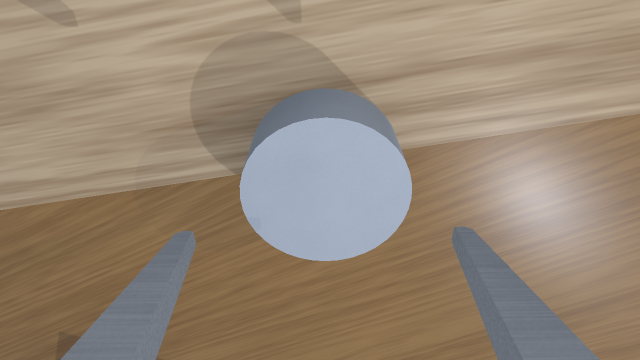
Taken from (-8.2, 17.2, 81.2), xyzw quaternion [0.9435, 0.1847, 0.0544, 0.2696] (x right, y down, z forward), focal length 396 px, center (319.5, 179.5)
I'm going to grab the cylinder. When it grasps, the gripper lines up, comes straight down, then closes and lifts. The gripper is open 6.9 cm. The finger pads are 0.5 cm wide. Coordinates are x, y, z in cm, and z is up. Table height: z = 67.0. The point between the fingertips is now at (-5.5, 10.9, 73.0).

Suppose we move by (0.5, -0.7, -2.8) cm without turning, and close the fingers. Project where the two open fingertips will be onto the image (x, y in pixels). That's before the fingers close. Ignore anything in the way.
(226, 202) and (430, 198)

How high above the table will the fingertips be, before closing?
3.2 cm

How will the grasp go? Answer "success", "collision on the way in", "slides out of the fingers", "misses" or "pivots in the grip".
misses
